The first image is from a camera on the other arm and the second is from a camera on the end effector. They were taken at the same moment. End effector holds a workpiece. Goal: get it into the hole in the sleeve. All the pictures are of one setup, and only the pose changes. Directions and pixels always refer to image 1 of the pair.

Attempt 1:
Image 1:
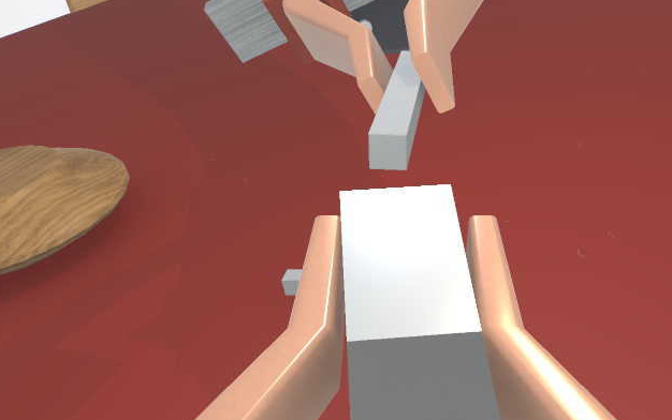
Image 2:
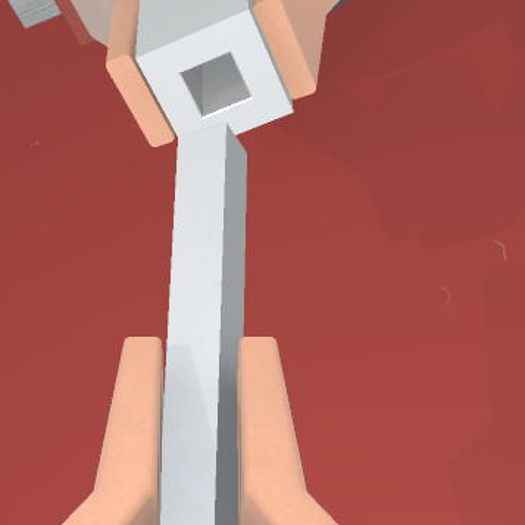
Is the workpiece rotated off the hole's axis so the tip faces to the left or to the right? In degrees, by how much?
9 degrees left
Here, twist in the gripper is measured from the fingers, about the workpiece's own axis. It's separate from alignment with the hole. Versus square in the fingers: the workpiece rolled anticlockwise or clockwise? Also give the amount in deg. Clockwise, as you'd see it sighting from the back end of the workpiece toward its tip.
25 degrees anticlockwise
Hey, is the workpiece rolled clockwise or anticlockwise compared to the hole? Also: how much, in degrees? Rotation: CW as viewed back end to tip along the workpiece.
0 degrees
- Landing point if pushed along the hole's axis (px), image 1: x=395, y=219
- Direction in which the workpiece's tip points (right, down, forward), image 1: [-0.09, 0.48, -0.87]

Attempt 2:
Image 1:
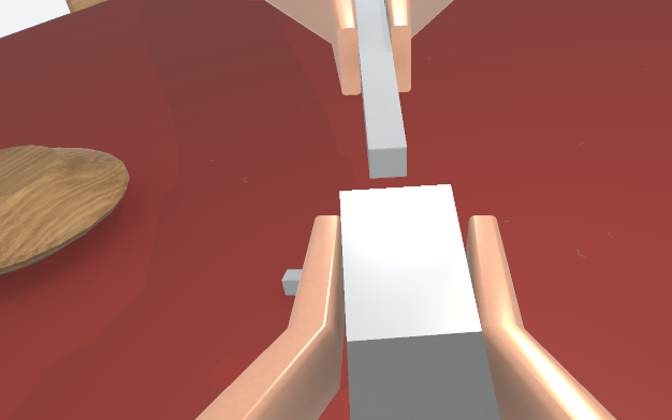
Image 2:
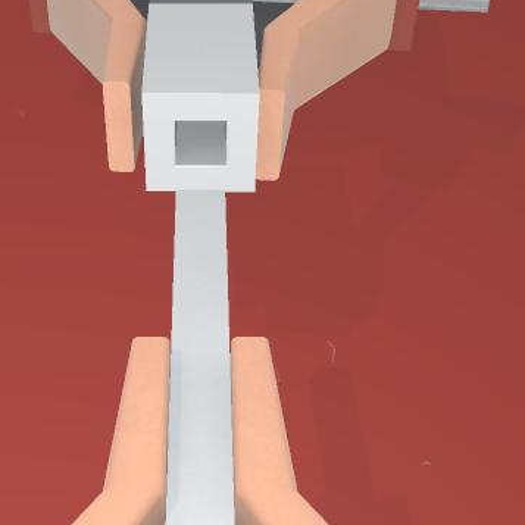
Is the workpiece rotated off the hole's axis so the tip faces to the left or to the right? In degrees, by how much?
0 degrees
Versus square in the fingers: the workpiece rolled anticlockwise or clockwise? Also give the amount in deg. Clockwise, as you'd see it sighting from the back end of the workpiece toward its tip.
0 degrees
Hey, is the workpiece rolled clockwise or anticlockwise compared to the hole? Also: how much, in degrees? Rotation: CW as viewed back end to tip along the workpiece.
0 degrees
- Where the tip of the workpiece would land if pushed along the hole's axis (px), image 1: x=396, y=227
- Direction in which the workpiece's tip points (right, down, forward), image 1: [0.09, 0.72, -0.69]

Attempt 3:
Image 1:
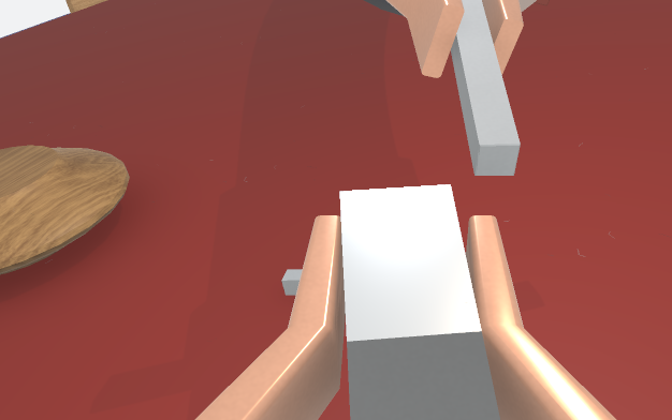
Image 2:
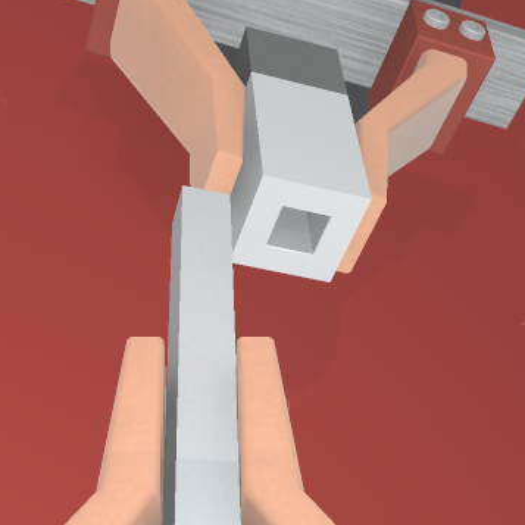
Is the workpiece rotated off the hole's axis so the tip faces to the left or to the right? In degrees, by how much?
2 degrees left
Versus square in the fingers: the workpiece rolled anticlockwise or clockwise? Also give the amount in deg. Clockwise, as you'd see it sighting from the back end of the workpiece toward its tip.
13 degrees clockwise
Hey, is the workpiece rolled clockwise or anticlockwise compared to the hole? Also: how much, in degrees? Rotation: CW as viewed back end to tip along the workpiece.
2 degrees anticlockwise
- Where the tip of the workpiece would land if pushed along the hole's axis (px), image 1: x=506, y=192
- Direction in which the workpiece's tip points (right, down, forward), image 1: [0.06, 0.73, -0.68]

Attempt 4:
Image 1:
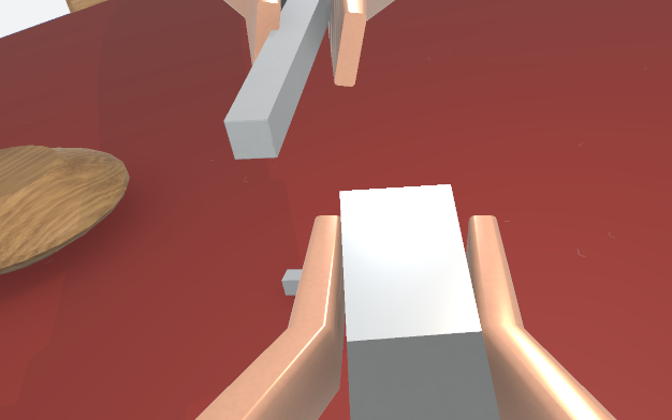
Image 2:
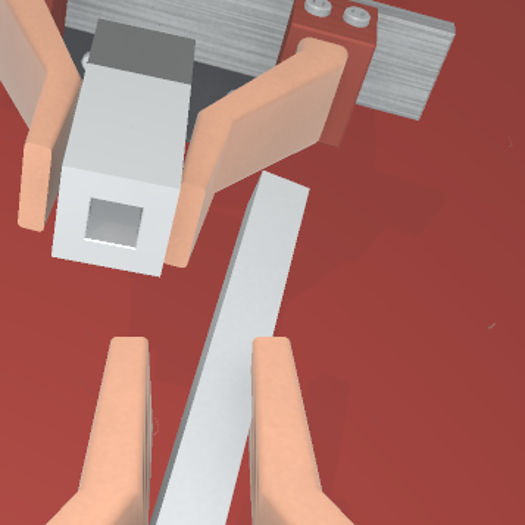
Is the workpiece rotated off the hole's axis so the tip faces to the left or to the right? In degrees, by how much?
10 degrees left
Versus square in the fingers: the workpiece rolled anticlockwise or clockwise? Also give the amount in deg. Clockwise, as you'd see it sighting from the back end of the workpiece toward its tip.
16 degrees clockwise
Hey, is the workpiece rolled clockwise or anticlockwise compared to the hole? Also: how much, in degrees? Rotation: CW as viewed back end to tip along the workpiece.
5 degrees clockwise
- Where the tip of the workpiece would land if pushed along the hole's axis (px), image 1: x=248, y=164
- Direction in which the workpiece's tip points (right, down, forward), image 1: [-0.07, 0.64, -0.76]

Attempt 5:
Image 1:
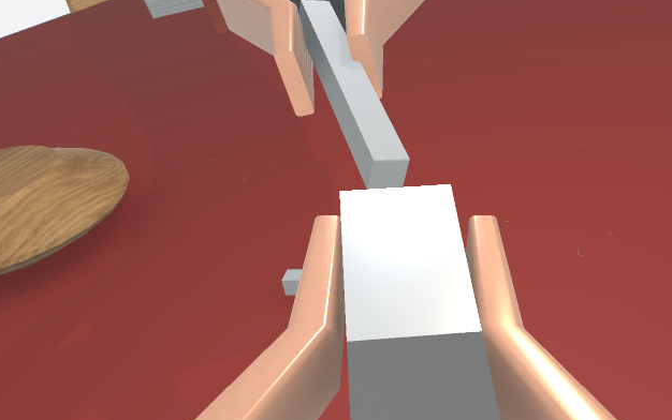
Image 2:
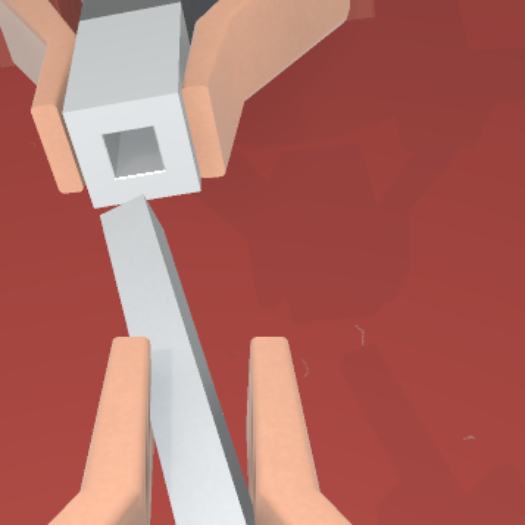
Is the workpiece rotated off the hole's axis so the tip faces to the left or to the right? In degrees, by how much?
12 degrees right
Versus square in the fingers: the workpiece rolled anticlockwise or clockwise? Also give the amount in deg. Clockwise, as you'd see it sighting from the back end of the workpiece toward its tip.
23 degrees anticlockwise
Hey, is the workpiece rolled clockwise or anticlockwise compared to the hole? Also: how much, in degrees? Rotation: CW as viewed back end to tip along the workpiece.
12 degrees anticlockwise
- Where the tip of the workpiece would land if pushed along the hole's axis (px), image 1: x=395, y=234
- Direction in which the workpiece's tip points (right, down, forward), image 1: [0.31, 0.69, -0.66]
